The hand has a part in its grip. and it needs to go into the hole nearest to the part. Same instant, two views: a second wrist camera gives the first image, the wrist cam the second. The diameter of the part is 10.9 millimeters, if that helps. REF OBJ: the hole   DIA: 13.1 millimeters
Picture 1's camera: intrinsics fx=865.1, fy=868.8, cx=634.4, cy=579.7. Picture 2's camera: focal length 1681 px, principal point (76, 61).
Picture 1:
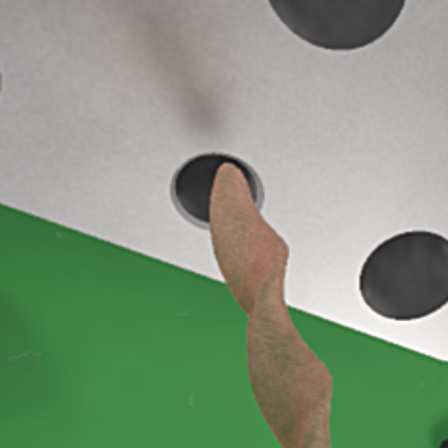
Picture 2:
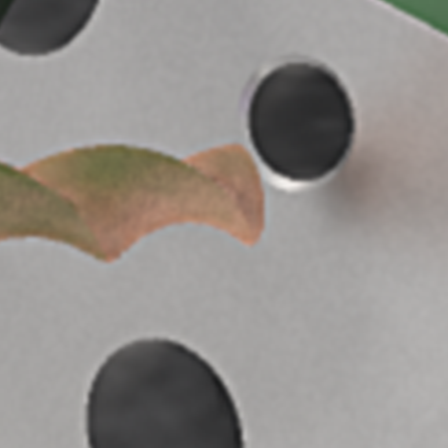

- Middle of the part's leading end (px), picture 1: (234, 193)
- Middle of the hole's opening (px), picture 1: (218, 193)
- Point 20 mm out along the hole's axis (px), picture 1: (248, 268)
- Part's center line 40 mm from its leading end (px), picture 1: (290, 377)
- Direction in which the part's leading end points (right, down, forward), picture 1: [-0.39, -0.83, 0.40]
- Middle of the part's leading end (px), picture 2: (243, 194)
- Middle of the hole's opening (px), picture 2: (294, 122)
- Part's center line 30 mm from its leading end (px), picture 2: (83, 205)
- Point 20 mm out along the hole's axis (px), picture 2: (195, 135)
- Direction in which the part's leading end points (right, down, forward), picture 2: [0.56, 0.03, 0.82]
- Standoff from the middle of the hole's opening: 10.3 mm
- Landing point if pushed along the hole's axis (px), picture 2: (292, 185)
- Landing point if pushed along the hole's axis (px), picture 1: (218, 155)
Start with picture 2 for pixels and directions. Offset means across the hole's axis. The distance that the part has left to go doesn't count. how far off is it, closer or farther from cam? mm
farther, 1.5 mm
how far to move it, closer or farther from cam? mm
closer, 1.5 mm
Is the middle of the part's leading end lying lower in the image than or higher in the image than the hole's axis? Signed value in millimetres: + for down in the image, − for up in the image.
6.7
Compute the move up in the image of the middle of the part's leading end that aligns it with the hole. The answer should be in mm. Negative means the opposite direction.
6.7
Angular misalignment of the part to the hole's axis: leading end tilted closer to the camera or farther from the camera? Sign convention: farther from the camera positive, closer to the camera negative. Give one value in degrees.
3
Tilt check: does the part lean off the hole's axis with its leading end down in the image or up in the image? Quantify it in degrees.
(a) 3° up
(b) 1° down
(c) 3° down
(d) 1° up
c
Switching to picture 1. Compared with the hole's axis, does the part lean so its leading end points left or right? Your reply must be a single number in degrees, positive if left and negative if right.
-4
